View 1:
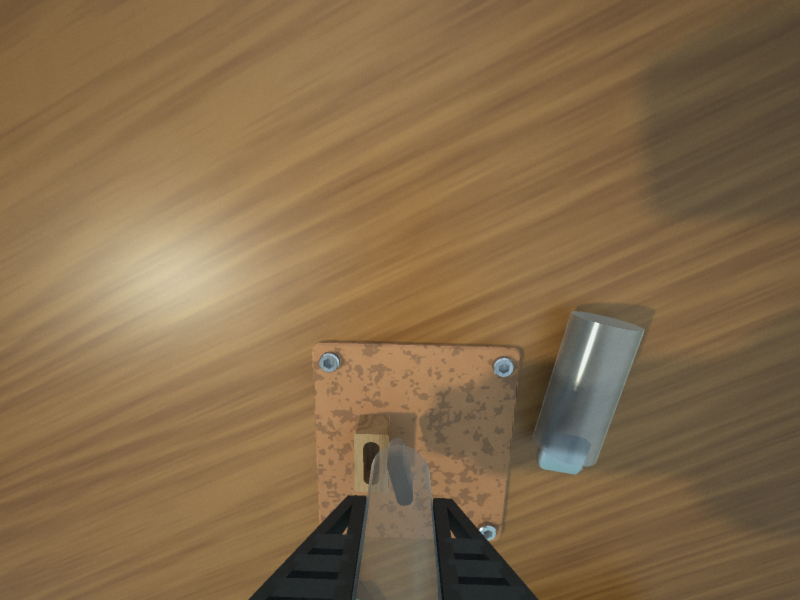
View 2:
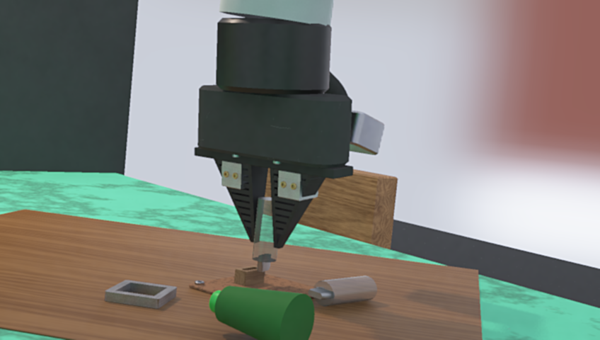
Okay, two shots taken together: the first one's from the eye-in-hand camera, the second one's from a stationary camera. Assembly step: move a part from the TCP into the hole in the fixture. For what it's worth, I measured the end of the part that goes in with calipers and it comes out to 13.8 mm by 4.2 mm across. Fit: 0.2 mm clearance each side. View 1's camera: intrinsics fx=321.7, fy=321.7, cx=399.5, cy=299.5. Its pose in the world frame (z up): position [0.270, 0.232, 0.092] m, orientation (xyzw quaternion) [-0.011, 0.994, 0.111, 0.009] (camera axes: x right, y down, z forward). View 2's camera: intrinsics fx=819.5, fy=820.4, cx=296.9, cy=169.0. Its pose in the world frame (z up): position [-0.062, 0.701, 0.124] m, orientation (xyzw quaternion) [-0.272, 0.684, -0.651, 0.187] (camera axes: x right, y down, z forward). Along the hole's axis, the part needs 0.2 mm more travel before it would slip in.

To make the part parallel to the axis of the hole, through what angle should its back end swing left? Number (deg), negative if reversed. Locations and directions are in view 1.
0
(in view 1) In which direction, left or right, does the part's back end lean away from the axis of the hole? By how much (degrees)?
0°
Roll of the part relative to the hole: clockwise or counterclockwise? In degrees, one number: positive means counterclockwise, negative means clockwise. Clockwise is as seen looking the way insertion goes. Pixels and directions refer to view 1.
15
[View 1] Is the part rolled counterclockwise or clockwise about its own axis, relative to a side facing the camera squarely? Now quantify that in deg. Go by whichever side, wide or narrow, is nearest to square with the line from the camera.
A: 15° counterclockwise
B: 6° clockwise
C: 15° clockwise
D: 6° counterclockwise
A
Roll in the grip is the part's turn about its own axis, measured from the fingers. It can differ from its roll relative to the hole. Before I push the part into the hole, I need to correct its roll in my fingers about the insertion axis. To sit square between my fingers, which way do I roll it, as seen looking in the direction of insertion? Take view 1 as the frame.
Clockwise
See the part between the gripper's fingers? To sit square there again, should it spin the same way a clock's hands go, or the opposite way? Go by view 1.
It should spin the same way as a clock's hands, by 15°.
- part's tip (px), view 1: (400, 456)
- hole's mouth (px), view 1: (371, 463)
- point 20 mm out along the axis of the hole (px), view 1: (362, 526)
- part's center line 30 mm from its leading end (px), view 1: (398, 561)
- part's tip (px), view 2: (263, 270)
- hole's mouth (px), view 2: (250, 268)
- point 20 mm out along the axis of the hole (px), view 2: (253, 238)
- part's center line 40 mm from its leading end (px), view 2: (269, 209)
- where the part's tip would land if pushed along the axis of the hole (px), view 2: (263, 270)
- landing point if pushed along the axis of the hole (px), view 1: (400, 455)
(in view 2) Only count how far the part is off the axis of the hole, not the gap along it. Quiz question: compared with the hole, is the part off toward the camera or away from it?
Toward it
